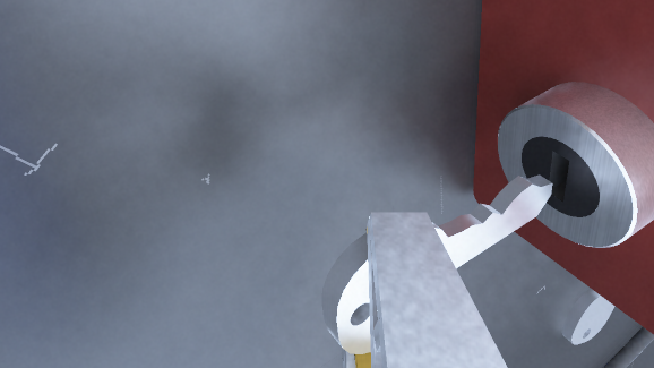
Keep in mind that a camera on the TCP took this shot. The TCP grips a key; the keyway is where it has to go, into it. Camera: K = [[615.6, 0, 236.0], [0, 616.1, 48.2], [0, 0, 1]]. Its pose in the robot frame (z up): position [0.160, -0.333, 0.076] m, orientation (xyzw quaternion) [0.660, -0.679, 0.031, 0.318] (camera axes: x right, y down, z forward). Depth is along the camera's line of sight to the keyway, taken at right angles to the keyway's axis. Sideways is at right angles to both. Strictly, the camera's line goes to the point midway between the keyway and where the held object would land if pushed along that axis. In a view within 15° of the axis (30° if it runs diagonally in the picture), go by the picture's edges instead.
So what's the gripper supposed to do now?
It's lined up and straight, so slide it straight in.
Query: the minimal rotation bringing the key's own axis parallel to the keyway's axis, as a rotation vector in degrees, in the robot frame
[0, 0, 0]
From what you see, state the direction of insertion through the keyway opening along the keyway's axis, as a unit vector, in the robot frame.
[0.26, -0.97, 0.00]
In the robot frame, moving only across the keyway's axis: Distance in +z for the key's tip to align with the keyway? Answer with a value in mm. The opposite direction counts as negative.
0.0
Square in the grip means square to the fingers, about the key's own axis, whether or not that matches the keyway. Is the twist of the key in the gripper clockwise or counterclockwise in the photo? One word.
counterclockwise
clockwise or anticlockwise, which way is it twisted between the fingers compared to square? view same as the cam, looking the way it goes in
anticlockwise
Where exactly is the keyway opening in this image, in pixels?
(558, 176)
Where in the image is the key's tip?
(545, 184)
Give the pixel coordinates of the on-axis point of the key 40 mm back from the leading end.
(353, 305)
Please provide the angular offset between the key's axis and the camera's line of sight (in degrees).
52 degrees
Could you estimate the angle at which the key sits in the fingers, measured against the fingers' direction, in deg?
60 degrees
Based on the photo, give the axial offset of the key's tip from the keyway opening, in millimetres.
3.2 mm
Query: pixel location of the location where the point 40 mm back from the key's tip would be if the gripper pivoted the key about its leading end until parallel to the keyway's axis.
(353, 305)
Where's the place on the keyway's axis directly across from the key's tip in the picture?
(545, 184)
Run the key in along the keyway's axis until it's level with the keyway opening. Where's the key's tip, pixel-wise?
(558, 176)
